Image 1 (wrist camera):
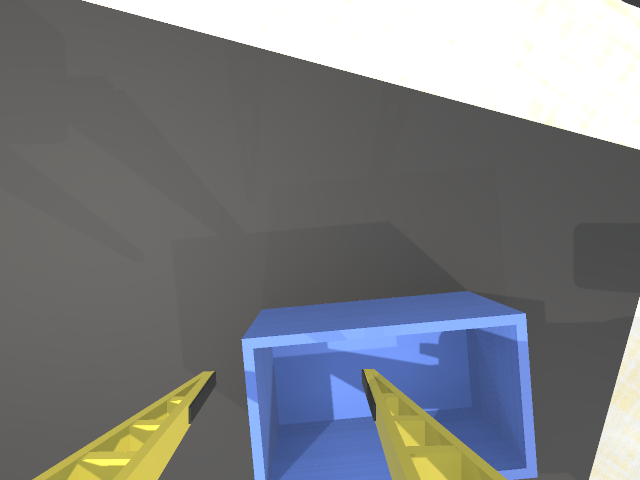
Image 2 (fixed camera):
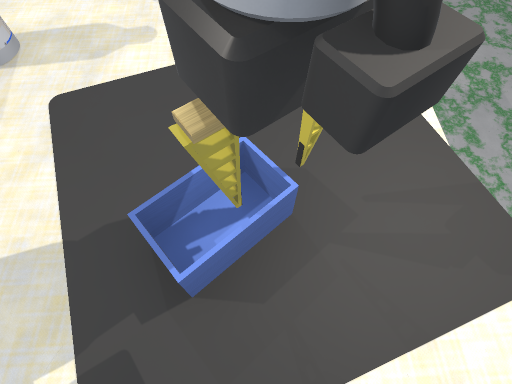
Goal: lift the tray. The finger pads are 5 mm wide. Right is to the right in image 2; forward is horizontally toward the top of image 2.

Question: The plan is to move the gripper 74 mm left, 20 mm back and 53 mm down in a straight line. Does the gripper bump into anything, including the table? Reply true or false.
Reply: true
